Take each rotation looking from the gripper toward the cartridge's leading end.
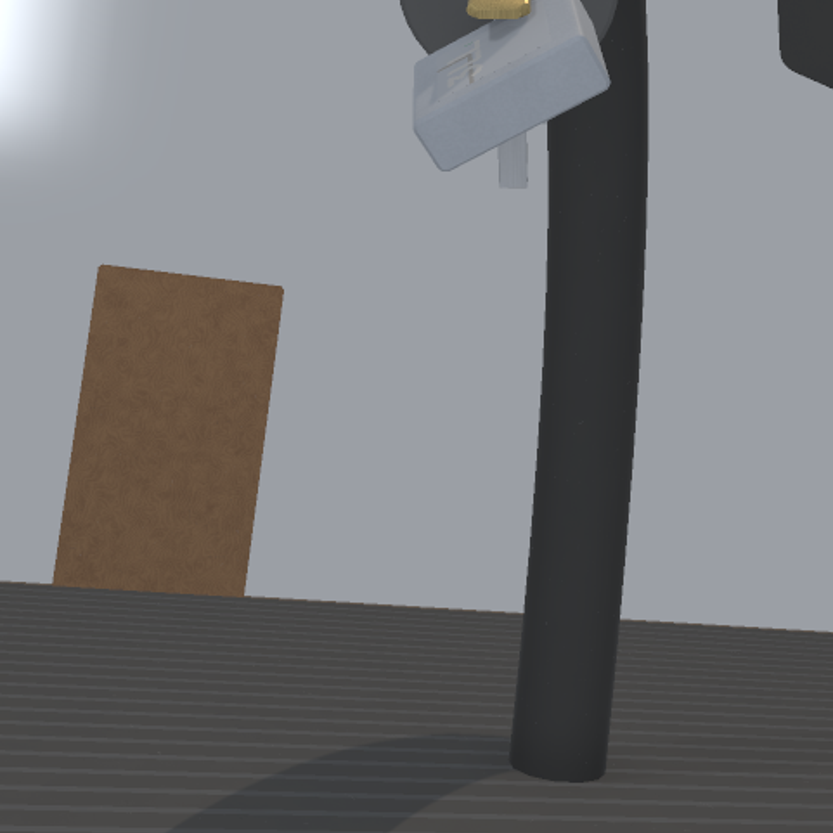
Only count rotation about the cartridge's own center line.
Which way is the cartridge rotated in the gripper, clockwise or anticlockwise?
clockwise
